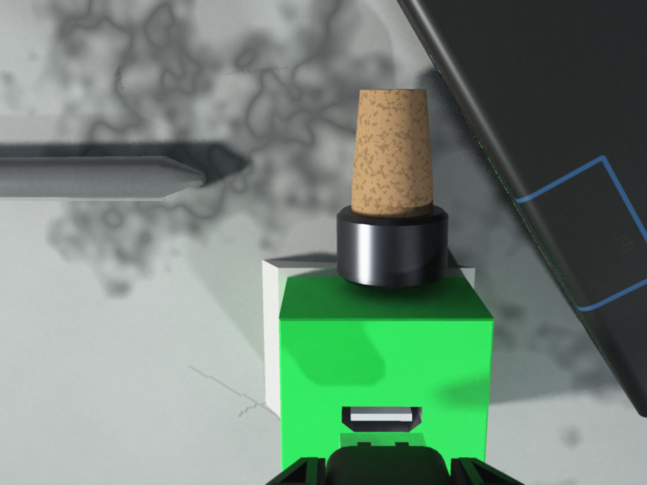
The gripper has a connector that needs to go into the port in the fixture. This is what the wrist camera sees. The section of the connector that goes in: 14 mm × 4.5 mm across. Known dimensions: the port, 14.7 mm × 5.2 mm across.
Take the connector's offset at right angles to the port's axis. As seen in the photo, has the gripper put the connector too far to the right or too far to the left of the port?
It has put it too far to the left.
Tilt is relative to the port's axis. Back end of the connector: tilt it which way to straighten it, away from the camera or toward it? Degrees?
Away from the camera, 3°
